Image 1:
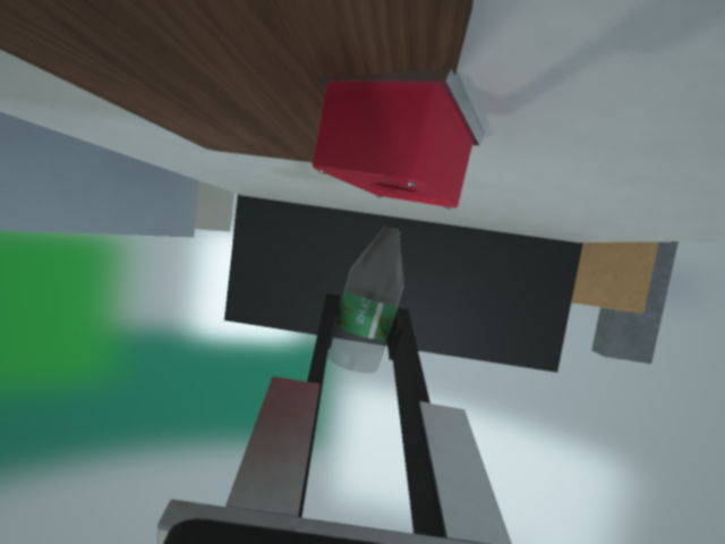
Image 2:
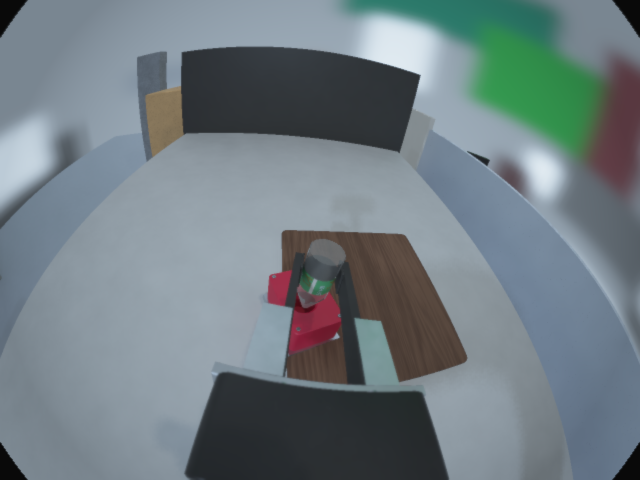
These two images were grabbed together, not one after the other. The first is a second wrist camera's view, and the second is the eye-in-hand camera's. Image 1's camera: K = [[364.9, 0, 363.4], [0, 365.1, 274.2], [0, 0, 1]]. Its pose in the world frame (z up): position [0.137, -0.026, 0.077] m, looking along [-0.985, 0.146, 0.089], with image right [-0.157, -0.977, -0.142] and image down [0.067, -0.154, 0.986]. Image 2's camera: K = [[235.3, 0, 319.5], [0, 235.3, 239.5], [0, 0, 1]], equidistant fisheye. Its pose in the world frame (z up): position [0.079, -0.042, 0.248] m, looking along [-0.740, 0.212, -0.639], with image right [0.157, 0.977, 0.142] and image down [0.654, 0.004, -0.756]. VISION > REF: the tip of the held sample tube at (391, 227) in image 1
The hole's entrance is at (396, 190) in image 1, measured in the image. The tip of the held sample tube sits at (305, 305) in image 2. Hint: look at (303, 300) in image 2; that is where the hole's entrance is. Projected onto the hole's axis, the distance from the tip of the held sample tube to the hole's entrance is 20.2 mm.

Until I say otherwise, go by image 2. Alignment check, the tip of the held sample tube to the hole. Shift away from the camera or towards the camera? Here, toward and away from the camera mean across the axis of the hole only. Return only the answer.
away
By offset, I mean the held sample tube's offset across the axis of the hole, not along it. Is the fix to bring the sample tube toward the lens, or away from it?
Away from the lens, 19 mm.
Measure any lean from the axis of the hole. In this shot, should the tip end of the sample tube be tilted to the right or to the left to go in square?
It should be tilted to the right.
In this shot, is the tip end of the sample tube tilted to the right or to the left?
It's tilted to the left.
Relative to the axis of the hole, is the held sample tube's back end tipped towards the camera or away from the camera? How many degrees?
0°
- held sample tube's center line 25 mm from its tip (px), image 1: (377, 277)
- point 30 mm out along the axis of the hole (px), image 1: (384, 246)
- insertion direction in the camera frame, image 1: [0.21, -0.97, -0.12]
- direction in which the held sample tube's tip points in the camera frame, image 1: [0.28, -0.95, -0.11]
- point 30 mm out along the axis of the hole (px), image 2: (308, 282)
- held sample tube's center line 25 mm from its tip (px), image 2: (312, 288)
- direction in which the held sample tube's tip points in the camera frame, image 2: [-0.28, 0.75, 0.60]
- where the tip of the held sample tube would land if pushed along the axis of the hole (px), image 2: (302, 316)
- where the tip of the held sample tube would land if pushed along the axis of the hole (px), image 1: (401, 185)
